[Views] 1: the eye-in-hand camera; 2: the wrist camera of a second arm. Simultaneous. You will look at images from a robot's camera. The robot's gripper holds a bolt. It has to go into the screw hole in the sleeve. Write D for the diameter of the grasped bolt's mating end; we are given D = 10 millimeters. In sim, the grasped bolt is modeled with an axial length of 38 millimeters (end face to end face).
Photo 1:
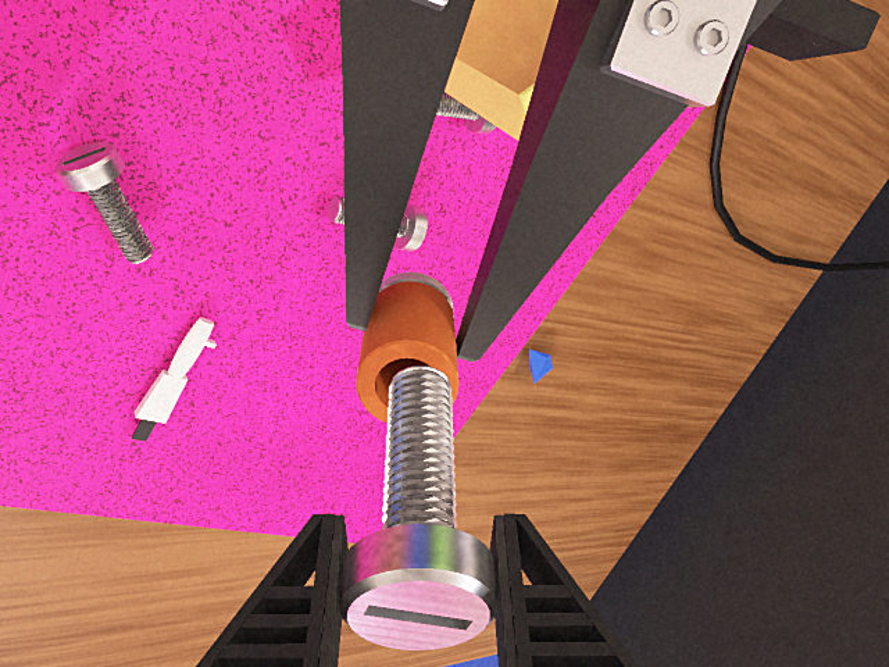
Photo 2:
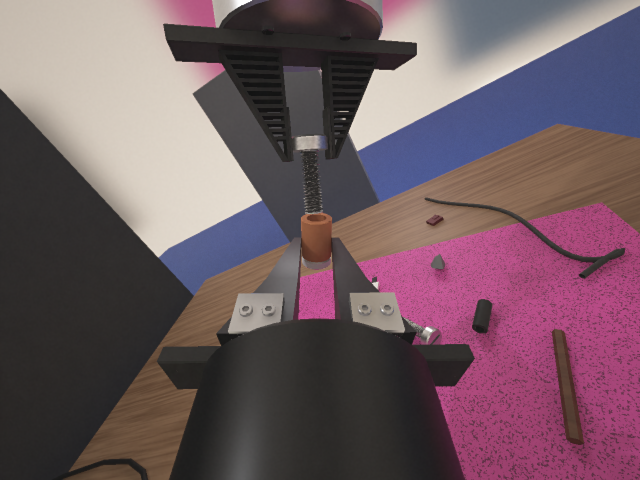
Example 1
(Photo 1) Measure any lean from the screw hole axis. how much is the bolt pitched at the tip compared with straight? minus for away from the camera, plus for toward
+13°

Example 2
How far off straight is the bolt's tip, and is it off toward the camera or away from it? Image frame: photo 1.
13°, toward the camera

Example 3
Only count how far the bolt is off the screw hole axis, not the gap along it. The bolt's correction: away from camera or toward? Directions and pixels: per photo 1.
Away from the camera.

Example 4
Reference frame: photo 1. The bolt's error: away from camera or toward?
Toward the camera.

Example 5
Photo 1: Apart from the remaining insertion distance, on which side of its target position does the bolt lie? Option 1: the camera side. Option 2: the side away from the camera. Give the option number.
1

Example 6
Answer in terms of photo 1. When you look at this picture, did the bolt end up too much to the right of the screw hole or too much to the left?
right

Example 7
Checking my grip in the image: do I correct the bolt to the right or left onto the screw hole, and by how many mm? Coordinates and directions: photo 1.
Left, 2.1 mm
